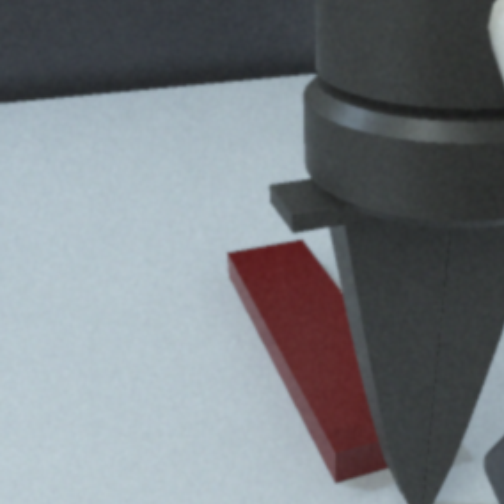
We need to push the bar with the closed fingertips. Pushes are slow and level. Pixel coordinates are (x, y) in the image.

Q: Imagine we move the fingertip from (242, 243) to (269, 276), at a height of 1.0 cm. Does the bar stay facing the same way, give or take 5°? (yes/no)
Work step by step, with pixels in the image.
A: In the image, it goes mostly down.
The center of mass is at (315, 337).
The push's line passes through the center of mass.
Pushing down, through the center of mass, slides it with almost no turn.
Answer: yes
